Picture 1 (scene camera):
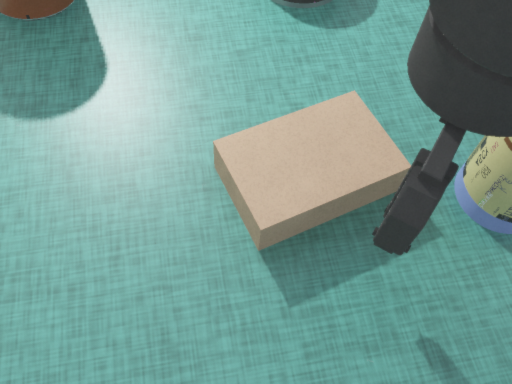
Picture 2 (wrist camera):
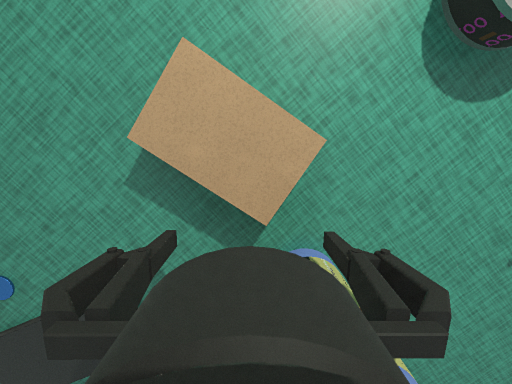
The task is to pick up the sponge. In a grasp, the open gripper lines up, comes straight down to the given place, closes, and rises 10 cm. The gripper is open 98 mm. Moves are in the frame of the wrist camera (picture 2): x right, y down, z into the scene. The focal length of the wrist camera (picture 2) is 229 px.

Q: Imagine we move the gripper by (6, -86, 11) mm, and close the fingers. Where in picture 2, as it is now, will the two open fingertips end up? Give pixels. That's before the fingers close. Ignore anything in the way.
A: (190, 114) and (326, 117)

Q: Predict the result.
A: A finger hits the sponge on the way in.
